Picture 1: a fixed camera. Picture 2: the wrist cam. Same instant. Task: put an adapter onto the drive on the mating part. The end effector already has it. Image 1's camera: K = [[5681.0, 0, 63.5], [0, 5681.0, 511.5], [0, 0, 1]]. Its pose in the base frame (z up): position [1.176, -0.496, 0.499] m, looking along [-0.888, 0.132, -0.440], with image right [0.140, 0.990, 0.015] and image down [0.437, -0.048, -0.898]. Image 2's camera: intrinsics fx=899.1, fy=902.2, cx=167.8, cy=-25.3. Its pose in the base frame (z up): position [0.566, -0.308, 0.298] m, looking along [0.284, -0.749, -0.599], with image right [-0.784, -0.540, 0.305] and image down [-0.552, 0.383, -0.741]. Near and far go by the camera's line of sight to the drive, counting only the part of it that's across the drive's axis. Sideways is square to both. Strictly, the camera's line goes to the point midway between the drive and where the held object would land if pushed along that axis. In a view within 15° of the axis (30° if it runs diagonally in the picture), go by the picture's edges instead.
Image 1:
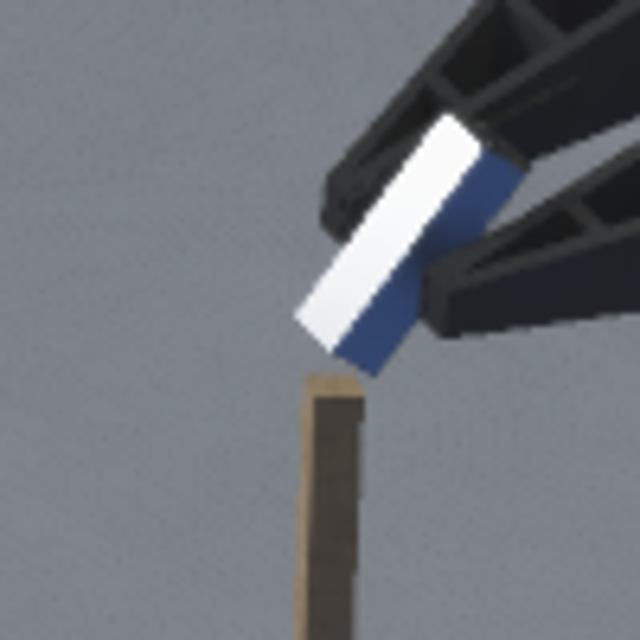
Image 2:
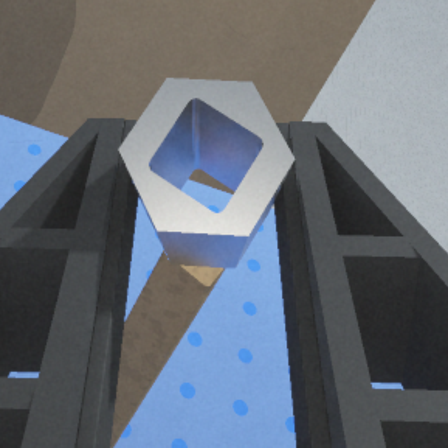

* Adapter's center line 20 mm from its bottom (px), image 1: (438, 210)
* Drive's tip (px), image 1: (333, 385)
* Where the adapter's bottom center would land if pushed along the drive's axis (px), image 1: (336, 391)
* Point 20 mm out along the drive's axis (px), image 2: (266, 137)
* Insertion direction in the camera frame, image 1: [-0.02, 0.90, 0.44]

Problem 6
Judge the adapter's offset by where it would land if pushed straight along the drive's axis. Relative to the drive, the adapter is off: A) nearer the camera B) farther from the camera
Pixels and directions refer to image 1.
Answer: A

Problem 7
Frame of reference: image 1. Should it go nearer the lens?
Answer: No
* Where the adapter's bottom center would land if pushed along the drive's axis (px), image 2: (187, 241)

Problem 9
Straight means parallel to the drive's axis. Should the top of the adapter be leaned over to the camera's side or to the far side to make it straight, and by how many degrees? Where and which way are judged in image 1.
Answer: To the camera's side, 9 degrees.

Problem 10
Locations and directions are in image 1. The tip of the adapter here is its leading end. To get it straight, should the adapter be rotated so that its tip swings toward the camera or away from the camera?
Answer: Away from the camera
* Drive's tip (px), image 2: (199, 251)
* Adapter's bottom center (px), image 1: (338, 344)

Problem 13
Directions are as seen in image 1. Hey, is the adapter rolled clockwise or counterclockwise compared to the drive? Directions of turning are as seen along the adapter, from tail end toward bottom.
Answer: Counterclockwise
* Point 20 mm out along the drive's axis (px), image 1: (340, 230)
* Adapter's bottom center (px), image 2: (205, 209)
